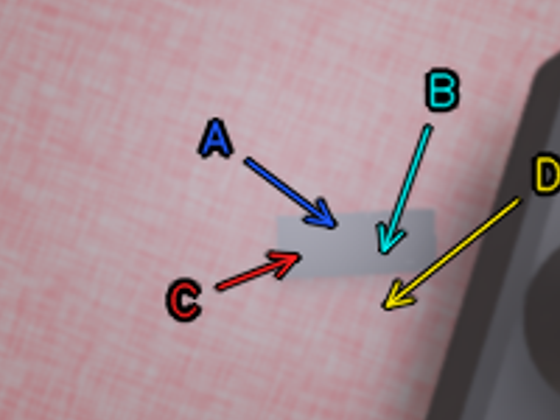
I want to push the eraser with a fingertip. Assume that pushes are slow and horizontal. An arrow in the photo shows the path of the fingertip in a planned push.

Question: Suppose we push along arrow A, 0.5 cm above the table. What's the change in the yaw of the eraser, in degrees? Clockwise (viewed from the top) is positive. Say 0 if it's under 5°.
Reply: -22
